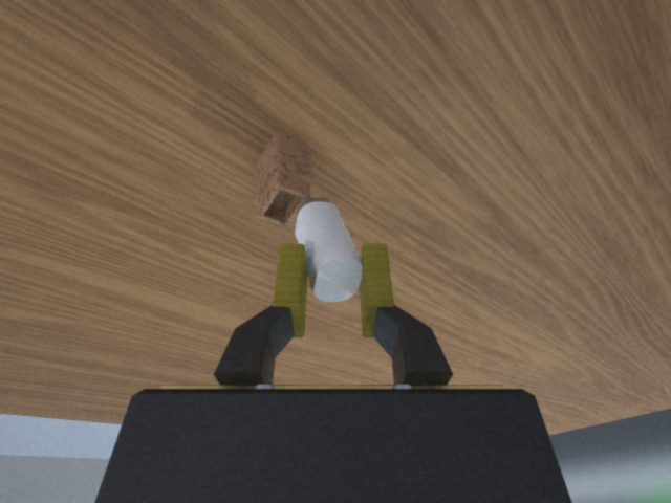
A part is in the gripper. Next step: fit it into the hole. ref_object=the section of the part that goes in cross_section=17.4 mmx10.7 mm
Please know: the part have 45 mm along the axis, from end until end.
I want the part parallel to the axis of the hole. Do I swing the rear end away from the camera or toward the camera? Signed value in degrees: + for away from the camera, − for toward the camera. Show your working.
Leading end at (313, 214)
30 mm back along its center line: (328, 255)
If it were straight, that would be at (317, 269)
The difference has a component of 11.6 px toward the camera
At about 1.53 px/mm, that's 11.6 / 1.53 = 7.6 mm
Its rear end leans asin(7.6 / 30) = 15° that way, so its leading end points away from the camera
Final answer: +15

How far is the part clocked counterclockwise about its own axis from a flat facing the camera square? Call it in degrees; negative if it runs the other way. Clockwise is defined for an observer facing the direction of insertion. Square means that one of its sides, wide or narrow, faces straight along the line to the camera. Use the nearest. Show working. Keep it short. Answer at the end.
Across its leading end, its midline runs from (301, 213) to (324, 214)
Square to the camera, that would run from (302, 218) to (324, 209)
So it's rolled about 27° clockwise
Final answer: -27

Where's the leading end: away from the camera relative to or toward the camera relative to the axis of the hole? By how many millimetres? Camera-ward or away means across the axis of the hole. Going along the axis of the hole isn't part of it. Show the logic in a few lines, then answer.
Leading end at (313, 214), hole at (283, 207)
Gap along the axis ≈ 3.3 mm
Pushed straight in, it lands at (312, 208)
Its miss has a component of 1.7 px away from the camera
Scale that way ≈ 1.59 px/mm
Offset = 1.7 / 1.59 = 1.1 mm
Final answer: away, 1.1 mm

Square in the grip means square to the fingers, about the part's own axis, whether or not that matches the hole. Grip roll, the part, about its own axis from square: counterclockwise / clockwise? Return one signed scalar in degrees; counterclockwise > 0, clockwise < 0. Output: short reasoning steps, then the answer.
Across its leading end, its midline runs from (301, 213) to (324, 214)
Square in the fingers, that would run from (301, 215) to (324, 212)
So it's rolled about 11° clockwise
Final answer: -11

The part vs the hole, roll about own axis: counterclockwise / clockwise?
counterclockwise

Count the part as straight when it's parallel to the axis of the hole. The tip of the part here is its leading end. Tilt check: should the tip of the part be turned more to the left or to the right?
right

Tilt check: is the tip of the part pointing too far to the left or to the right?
left

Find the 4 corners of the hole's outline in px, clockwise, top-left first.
(280, 190), (303, 198), (285, 223), (263, 216)

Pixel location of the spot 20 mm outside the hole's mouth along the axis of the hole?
(283, 243)

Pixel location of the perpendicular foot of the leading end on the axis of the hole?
(283, 213)
